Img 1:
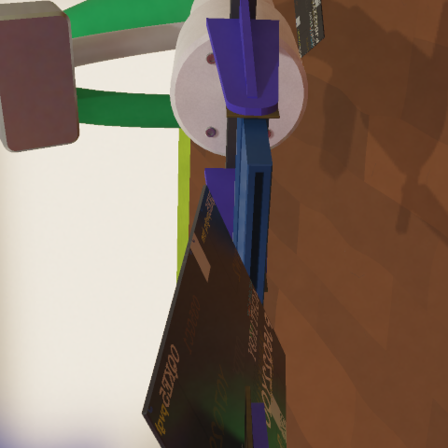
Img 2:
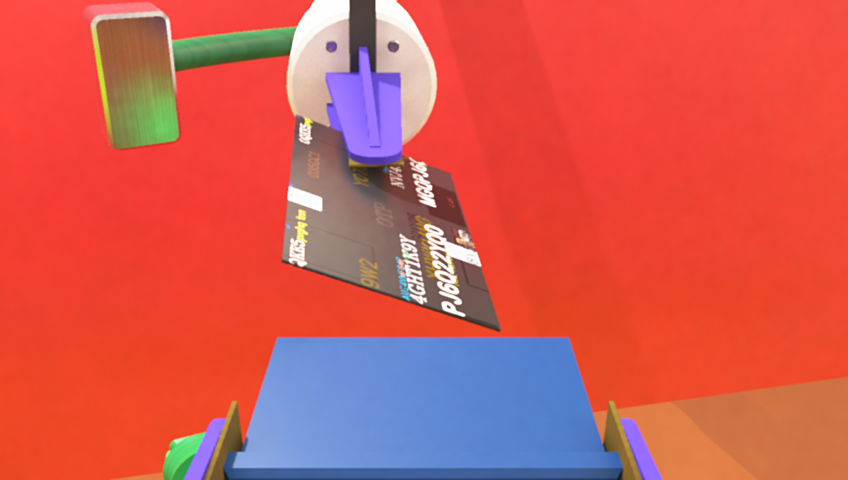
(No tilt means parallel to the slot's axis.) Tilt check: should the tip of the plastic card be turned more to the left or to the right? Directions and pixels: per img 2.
left

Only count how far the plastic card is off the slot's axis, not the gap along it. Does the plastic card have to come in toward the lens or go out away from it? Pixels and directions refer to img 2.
out

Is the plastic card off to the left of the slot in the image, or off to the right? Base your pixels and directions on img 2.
It's off to the left.

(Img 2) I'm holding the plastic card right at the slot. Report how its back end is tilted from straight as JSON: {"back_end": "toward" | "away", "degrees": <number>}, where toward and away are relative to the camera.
{"back_end": "toward", "degrees": 5}
